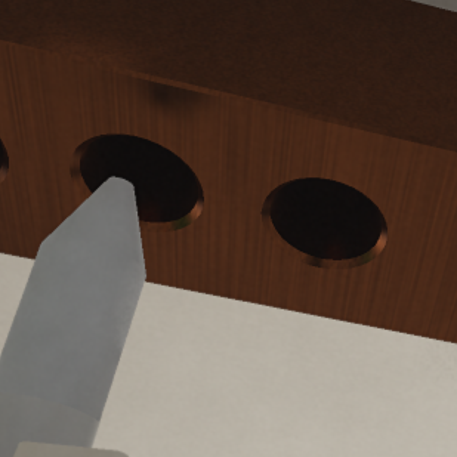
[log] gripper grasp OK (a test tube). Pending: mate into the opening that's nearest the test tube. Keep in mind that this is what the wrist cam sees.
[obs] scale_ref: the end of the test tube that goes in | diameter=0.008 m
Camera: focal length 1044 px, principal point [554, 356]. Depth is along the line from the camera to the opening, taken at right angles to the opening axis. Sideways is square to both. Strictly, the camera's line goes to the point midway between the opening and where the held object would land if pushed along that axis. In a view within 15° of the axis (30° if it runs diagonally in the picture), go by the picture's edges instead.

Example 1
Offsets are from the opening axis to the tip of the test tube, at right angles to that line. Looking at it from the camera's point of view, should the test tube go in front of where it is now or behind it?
behind
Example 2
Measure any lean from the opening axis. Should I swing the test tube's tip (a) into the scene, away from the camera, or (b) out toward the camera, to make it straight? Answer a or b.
a
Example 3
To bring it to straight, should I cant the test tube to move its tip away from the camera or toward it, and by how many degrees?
Tip away from the camera, 20°
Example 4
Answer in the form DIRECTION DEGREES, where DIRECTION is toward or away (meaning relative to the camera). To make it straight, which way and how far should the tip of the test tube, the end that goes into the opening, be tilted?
away 20
